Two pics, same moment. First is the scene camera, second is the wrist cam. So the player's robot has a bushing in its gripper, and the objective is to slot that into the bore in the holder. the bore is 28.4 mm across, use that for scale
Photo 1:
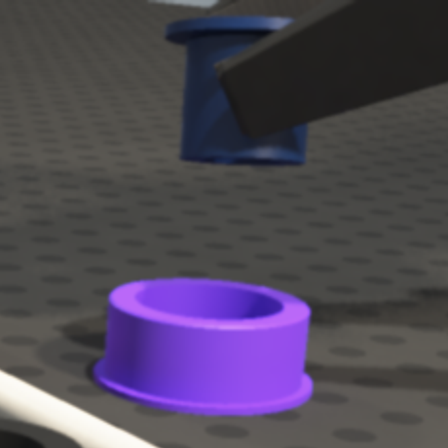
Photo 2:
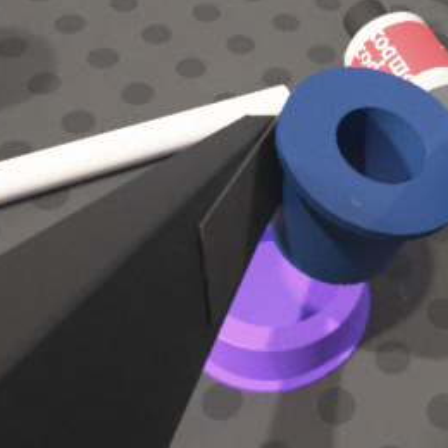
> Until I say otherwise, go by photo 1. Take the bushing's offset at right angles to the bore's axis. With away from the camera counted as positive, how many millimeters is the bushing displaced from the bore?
12 mm
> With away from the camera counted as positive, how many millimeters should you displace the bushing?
-12 mm
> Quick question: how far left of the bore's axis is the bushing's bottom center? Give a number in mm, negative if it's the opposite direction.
-4
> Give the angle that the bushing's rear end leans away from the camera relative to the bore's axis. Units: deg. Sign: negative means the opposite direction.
+13
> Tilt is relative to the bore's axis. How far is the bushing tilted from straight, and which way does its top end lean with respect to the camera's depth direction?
13 degrees, top end away from the camera
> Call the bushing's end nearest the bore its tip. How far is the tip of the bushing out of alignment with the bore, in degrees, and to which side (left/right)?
2 degrees, right
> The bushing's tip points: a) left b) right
b
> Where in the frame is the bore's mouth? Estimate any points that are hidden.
(209, 301)
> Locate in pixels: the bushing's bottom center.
(242, 161)
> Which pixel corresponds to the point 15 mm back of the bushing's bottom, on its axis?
(247, 80)
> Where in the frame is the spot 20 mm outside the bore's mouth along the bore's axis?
(218, 196)
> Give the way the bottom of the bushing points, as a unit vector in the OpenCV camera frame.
[-0.04, 0.99, 0.14]
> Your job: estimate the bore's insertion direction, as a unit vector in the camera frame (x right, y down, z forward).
[-0.04, 0.93, 0.36]
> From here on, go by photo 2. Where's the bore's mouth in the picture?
(275, 263)
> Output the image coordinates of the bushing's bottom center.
(335, 225)
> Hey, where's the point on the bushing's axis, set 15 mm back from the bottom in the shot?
(362, 178)
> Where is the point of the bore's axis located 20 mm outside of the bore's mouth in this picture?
(276, 208)
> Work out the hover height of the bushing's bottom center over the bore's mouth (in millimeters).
25
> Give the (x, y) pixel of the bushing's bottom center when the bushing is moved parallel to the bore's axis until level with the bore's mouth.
(326, 292)
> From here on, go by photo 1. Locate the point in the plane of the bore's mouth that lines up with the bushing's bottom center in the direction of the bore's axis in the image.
(230, 289)
